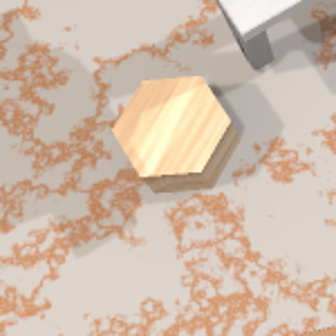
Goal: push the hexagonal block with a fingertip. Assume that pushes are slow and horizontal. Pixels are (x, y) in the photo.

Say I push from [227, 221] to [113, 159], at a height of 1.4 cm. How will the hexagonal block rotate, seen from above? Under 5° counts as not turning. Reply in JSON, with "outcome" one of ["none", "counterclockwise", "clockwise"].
{"outcome": "clockwise"}
